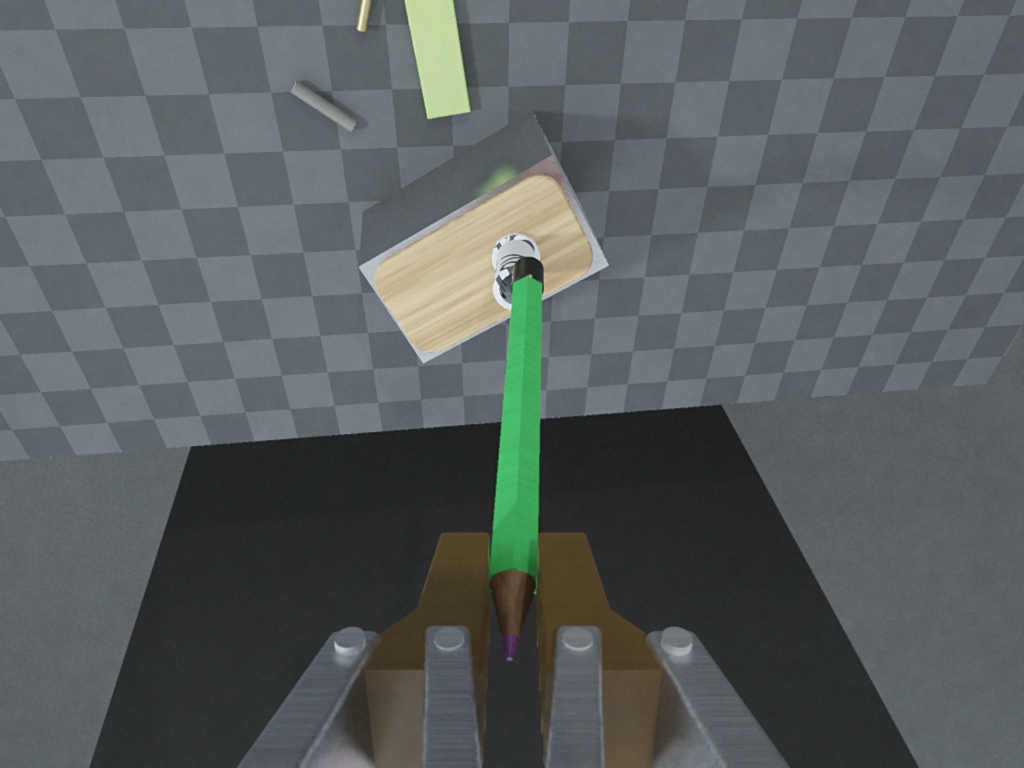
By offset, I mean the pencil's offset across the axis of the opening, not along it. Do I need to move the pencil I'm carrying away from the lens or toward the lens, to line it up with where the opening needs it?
I need to move it away from the lens.
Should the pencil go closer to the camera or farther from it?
Farther
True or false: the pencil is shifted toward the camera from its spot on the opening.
True
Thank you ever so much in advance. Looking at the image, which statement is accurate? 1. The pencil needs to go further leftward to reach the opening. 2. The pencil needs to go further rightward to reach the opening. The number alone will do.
1
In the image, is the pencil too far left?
No
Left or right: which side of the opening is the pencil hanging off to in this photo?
right
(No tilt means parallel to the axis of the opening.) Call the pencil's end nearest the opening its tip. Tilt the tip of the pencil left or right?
Left
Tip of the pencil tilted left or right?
Right
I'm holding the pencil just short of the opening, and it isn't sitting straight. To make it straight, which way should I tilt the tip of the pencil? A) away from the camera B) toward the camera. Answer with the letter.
A
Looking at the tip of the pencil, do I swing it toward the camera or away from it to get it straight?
Away
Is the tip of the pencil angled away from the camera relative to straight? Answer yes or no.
no
